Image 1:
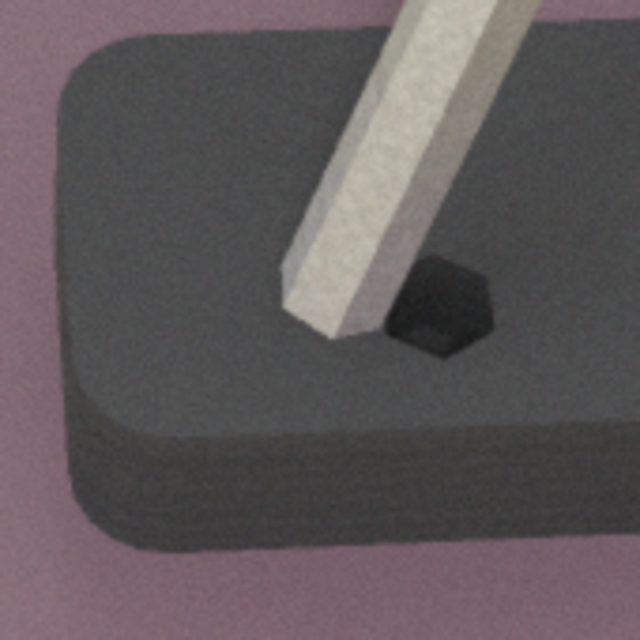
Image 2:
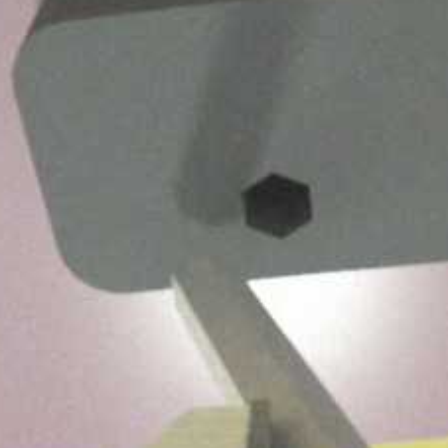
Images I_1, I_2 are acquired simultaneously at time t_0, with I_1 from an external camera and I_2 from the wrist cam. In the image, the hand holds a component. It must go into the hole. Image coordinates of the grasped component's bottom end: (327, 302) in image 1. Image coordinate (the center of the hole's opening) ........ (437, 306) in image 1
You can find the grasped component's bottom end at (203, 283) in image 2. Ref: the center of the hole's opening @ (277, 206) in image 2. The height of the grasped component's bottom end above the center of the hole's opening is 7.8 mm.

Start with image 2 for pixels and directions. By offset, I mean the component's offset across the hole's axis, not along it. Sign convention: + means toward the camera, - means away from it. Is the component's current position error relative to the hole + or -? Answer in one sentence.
The error is -.

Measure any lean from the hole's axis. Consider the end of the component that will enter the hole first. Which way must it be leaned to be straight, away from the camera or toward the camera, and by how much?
Toward the camera, 15°

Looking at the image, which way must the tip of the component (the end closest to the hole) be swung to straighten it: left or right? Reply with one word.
right

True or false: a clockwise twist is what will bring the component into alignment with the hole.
False

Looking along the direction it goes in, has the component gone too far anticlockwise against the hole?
No

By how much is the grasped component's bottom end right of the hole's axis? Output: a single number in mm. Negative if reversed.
-8

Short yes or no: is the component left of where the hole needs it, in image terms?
Yes
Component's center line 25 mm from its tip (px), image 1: (456, 36)
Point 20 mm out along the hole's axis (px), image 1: (461, 146)
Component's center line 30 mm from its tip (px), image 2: (277, 401)
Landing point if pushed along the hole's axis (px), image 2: (207, 245)
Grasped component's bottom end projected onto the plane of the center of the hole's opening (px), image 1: (321, 362)
